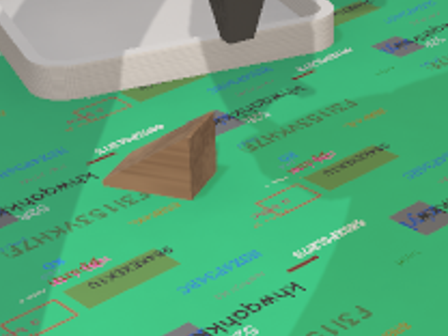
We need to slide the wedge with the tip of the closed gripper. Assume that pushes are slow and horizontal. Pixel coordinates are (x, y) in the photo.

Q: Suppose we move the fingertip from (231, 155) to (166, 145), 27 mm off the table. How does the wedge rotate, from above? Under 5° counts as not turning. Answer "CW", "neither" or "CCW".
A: CW
